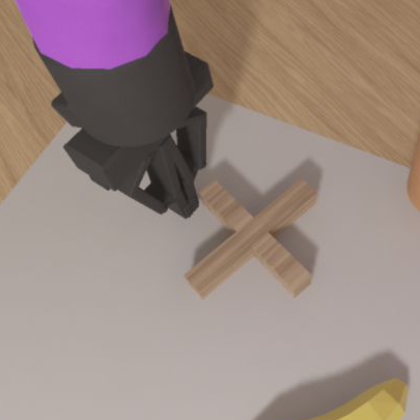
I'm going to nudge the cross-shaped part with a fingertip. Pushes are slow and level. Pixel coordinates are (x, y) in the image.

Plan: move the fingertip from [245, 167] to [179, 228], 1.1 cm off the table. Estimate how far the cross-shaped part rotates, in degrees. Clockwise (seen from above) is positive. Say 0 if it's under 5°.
-44
